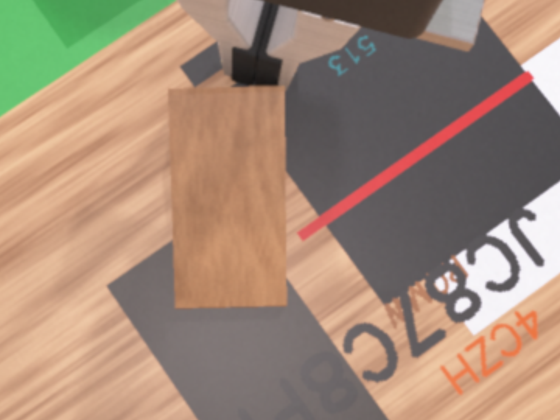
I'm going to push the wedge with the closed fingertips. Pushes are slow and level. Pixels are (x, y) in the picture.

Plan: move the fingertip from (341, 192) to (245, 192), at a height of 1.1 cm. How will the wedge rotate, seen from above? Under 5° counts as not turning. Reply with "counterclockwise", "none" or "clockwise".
clockwise
